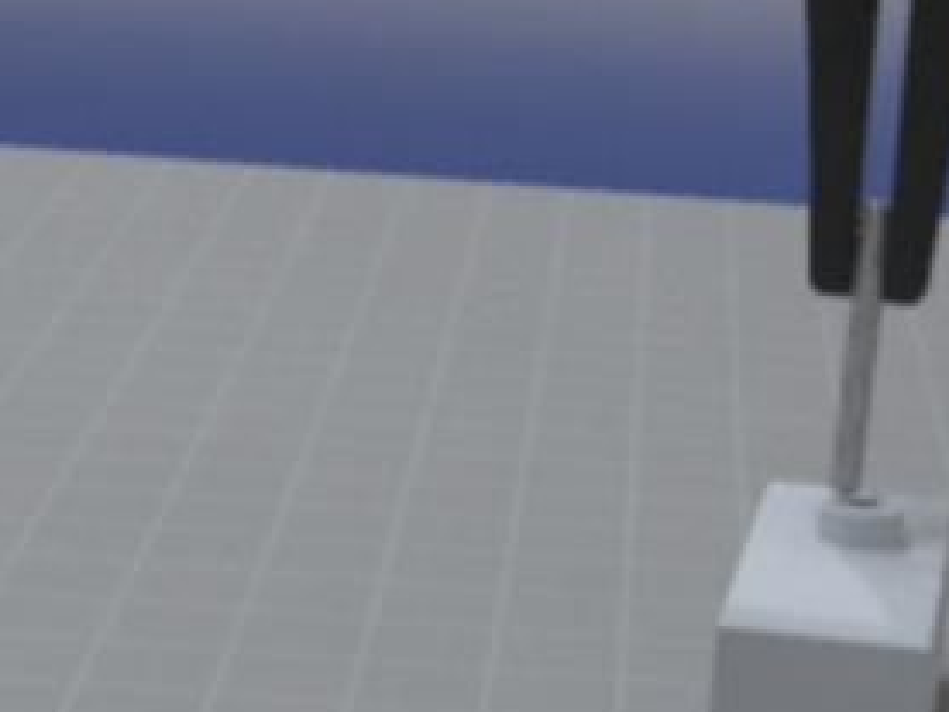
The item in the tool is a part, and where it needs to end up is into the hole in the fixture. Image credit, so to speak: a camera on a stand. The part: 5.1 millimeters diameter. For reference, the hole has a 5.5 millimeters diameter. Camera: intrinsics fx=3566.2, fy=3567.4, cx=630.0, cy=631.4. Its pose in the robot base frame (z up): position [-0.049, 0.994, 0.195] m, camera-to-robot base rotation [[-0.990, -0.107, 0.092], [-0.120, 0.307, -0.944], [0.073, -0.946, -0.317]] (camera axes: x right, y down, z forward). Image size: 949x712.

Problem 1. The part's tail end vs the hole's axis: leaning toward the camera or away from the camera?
Away
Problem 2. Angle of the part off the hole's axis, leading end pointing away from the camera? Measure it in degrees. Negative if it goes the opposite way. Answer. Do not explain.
-7
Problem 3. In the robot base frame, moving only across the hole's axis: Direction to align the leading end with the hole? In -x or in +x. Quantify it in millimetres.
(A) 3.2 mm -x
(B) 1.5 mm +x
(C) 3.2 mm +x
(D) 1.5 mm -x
A
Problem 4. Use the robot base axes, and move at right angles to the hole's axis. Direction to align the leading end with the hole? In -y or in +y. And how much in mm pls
+y, 0.3 mm
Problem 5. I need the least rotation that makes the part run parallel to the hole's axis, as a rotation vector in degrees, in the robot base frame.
[-7, 1, 0]
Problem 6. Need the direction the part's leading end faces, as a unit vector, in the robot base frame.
[0.02, 0.11, -0.99]
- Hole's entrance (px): [862, 503]
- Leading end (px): [843, 493]
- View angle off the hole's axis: 74 degrees
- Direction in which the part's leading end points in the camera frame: [-0.11, 0.97, 0.21]
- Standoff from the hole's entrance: 1.1 mm
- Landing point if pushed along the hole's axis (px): [842, 500]
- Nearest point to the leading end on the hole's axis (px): [863, 496]
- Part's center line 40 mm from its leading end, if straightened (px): [867, 248]
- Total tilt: 7 degrees
